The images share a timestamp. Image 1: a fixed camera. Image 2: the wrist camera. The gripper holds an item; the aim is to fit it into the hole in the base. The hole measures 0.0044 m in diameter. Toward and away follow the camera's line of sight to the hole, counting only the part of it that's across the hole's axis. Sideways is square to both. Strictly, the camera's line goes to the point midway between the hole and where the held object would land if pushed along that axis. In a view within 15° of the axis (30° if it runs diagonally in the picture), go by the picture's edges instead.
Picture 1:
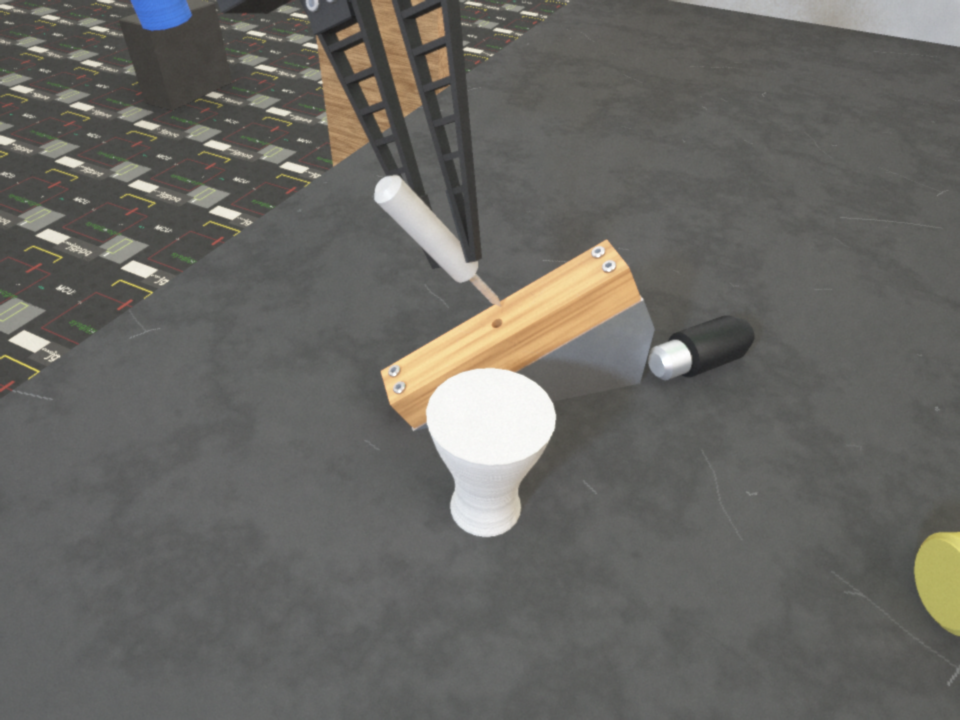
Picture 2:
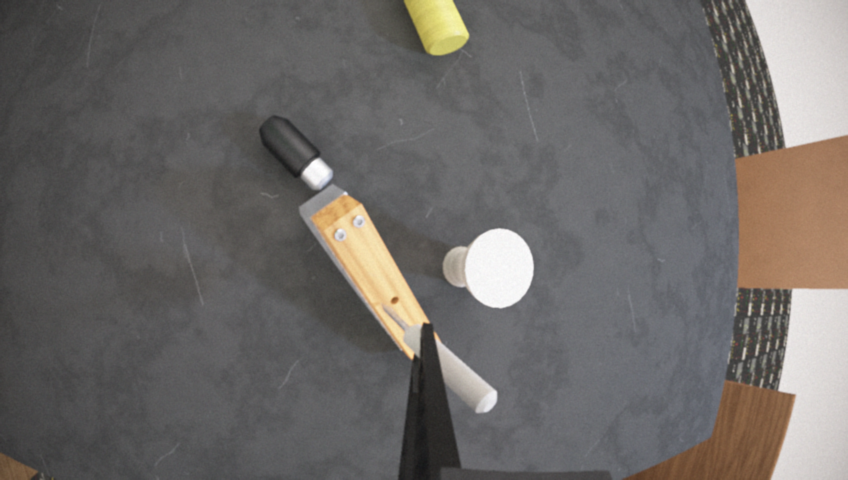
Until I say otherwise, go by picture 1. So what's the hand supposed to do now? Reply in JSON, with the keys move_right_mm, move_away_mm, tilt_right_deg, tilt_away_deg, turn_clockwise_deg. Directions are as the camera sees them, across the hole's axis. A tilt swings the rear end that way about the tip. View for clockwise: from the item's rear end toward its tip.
{"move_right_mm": -4.6, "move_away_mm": -5.9, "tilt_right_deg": 9, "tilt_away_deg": 1, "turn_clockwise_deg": 0}
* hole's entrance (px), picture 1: (497, 323)
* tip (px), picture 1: (501, 306)
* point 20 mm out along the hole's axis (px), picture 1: (474, 288)
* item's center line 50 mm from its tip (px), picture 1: (422, 225)
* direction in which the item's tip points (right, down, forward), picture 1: [0.53, 0.46, 0.71]
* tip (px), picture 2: (381, 303)
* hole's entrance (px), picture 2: (394, 300)
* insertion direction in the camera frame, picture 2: [-0.54, -0.33, 0.78]
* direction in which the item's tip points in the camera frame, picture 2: [-0.61, -0.41, 0.67]
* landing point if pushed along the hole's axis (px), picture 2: (380, 302)
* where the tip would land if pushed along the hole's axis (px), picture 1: (501, 307)
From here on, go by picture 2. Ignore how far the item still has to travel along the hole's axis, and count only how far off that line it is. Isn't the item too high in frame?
No
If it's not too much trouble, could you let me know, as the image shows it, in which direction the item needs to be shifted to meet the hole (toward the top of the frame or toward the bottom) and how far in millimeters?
Toward the top of the frame, 5.4 mm
